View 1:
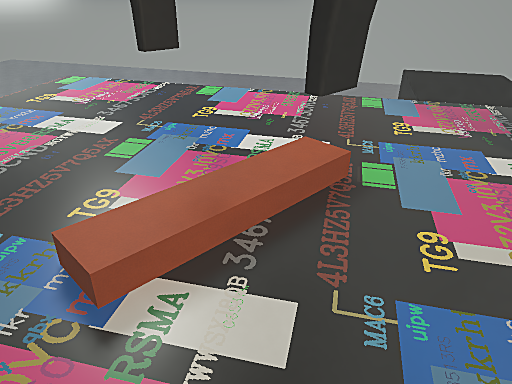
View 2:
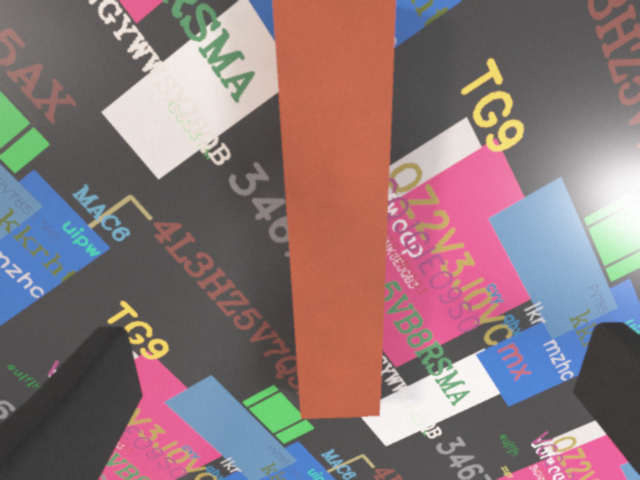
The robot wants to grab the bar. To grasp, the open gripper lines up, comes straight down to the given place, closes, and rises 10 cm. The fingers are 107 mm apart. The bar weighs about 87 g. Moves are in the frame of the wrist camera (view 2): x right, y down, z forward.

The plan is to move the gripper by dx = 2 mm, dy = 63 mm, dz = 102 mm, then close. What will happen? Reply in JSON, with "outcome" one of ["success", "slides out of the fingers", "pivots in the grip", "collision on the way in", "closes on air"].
{"outcome": "closes on air"}

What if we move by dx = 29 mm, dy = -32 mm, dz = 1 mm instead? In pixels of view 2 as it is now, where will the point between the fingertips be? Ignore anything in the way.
(481, 231)

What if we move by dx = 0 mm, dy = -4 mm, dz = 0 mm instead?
(360, 344)

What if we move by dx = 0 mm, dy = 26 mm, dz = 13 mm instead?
(355, 443)

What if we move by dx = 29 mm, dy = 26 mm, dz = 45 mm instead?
(430, 398)
